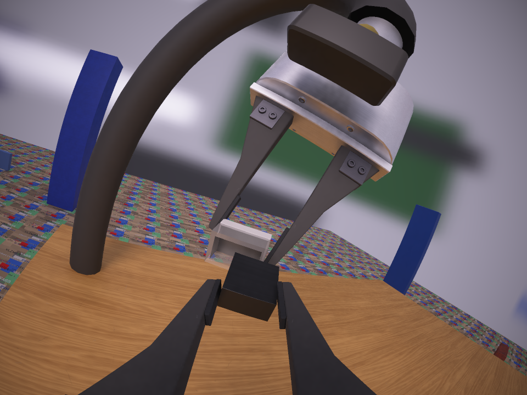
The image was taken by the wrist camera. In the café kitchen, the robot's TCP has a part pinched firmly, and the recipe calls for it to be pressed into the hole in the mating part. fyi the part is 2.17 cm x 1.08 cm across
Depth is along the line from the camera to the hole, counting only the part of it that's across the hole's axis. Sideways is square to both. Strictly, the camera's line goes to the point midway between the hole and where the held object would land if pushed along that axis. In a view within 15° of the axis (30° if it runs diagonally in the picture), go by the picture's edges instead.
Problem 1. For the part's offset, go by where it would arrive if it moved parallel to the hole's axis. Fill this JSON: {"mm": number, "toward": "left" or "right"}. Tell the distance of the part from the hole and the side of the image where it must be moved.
{"mm": 10.9, "toward": "left"}
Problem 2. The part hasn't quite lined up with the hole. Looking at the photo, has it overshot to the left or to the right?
It has overshot to the right.
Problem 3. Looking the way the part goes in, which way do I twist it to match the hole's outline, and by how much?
Counterclockwise, 2°
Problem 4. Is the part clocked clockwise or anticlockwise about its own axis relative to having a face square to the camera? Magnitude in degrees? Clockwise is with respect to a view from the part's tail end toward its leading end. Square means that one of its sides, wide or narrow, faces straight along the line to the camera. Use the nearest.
Clockwise, 8°
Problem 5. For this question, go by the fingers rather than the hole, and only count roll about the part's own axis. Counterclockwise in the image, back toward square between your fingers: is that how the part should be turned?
Yes
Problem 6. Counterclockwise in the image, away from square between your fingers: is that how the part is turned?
No
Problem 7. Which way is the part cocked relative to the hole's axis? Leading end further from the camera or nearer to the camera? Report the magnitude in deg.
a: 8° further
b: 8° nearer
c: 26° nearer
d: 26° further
b
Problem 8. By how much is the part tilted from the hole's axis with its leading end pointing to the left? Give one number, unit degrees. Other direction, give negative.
+5
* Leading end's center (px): [253, 268]
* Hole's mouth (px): [234, 255]
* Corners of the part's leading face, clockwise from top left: [235, 251], [279, 266], [271, 282], [229, 269]
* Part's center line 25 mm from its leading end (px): [246, 304]
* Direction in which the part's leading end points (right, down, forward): [0.09, -0.33, 0.94]
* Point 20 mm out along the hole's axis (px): [224, 274]
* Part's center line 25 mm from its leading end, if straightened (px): [244, 296]
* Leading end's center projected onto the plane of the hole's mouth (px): [255, 263]
